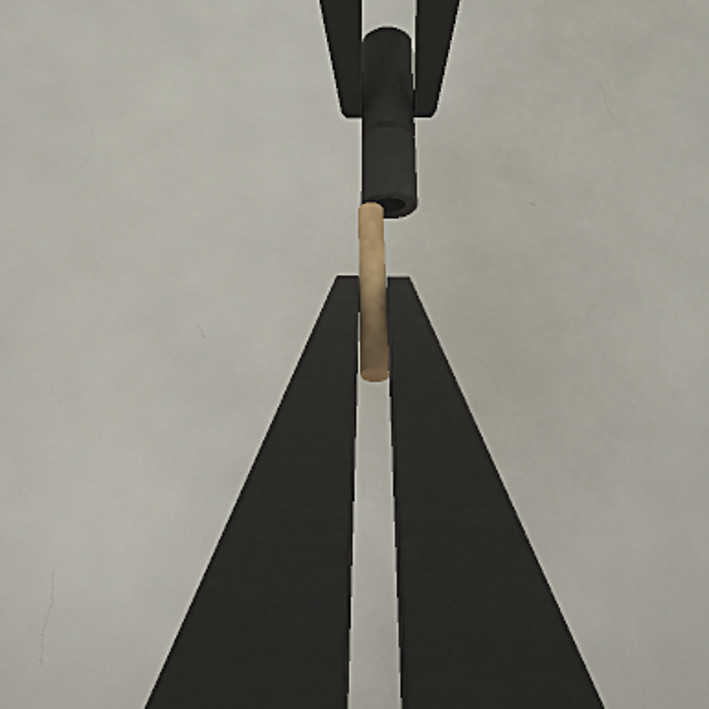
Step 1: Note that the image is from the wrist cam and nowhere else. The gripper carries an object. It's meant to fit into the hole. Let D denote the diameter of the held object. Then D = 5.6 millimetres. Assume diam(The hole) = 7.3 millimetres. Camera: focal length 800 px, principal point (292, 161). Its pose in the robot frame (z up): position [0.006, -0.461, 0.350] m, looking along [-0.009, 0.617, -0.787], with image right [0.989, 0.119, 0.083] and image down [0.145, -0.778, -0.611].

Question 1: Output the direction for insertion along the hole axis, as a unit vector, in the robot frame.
[-0.08, 0.99, 0.12]
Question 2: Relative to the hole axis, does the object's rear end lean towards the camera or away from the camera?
towards
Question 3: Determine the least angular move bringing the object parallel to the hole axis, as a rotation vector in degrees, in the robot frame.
[12, 1, 1]
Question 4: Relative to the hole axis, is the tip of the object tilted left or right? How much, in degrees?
1 degree left
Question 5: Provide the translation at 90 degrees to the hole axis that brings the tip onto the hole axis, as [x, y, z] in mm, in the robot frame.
[4.2, 0.3, 0.6]
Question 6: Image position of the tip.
(370, 210)
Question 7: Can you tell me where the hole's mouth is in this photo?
(389, 206)
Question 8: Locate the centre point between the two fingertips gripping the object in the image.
(373, 288)
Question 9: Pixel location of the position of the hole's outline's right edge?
(405, 206)
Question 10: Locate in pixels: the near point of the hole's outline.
(389, 199)
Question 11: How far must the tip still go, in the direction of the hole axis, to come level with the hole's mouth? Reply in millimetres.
1.0 mm
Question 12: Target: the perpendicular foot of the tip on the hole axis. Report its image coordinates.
(389, 210)
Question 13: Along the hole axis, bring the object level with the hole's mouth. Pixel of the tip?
(370, 206)
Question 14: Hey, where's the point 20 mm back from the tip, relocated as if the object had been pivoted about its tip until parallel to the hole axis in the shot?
(370, 293)
